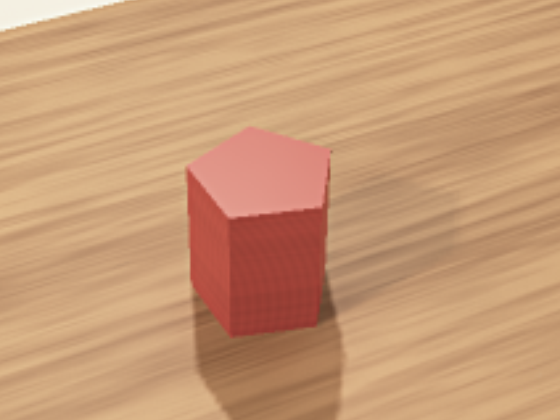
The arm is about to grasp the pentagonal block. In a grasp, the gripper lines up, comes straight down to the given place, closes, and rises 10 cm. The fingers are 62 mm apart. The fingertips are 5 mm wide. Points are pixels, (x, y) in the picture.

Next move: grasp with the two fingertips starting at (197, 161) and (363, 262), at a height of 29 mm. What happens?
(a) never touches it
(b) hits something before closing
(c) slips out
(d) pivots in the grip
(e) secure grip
e
